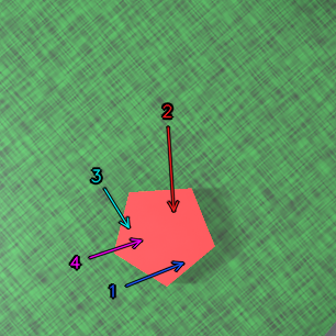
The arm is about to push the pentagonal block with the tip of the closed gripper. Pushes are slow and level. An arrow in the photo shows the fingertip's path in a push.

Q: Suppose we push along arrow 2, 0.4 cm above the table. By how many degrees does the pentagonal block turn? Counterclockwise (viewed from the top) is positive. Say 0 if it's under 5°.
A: -11
